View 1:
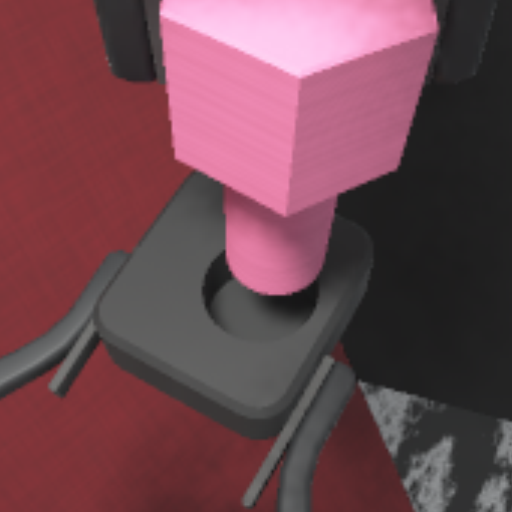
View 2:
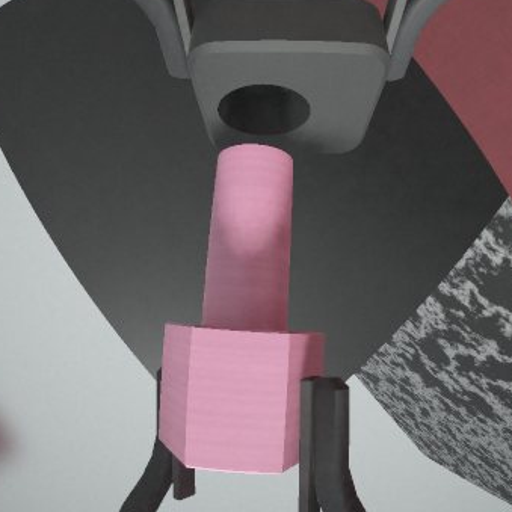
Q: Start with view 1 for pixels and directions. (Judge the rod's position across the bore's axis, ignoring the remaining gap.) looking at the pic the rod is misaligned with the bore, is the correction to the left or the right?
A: to the left
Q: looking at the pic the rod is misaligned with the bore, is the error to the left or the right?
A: to the right
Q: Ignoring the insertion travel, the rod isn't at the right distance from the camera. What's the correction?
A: Bring it closer to the camera.
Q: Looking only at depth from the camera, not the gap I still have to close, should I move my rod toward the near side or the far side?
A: Toward the near side.
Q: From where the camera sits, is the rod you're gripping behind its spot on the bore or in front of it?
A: Behind
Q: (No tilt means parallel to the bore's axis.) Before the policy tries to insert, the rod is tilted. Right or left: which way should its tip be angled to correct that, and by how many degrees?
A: Right, 3 degrees
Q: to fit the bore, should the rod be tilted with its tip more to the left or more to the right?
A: right
